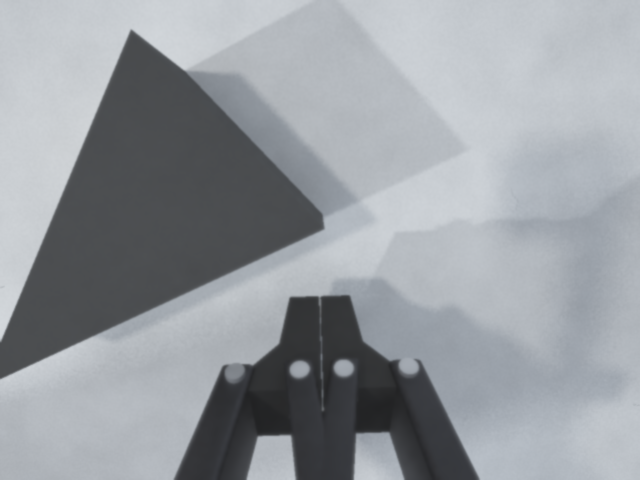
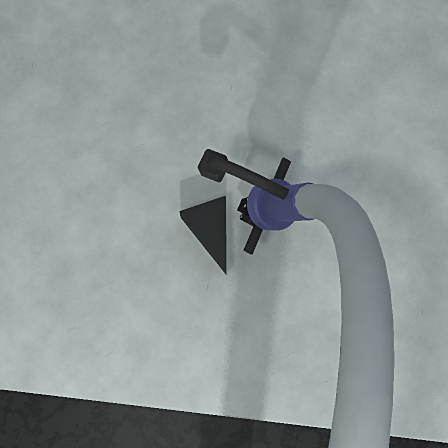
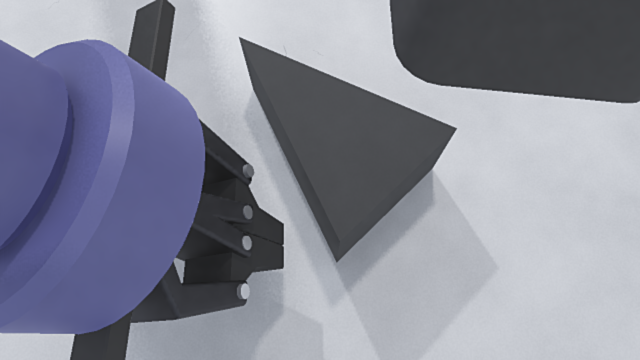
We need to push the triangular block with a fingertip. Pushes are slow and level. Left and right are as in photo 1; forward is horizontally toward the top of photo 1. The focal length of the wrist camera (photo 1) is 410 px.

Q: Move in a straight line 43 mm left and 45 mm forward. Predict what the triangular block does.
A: It slides, and turns counterclockwise by about 40° (seen from above).

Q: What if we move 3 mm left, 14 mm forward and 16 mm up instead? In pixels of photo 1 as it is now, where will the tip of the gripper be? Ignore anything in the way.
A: (309, 289)

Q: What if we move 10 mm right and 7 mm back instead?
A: (351, 340)

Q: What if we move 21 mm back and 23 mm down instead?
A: (319, 351)
